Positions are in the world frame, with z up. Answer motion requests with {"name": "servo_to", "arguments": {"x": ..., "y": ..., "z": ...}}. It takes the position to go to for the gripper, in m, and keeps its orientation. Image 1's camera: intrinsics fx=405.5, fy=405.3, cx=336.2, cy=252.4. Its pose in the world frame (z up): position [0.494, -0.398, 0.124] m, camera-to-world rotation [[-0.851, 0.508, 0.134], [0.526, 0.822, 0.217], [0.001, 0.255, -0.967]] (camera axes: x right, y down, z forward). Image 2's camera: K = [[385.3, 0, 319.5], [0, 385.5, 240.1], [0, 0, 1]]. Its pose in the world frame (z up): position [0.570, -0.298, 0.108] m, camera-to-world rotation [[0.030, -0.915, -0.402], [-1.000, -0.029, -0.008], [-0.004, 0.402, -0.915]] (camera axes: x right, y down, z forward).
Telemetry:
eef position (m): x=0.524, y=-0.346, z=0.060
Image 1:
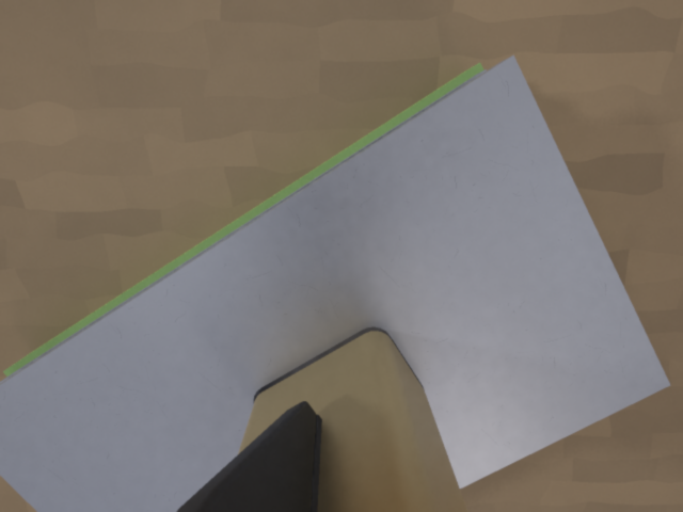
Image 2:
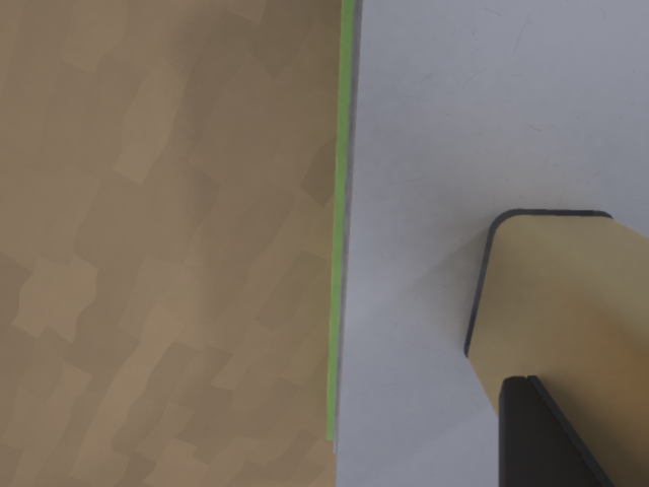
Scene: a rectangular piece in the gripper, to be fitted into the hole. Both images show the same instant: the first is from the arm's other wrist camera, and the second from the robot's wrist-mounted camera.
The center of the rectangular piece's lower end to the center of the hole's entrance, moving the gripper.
{"name": "servo_to", "arguments": {"x": 0.524, "y": -0.346, "z": 0.058}}

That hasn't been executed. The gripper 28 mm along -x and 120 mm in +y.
{"name": "servo_to", "arguments": {"x": 0.496, "y": -0.226, "z": 0.060}}
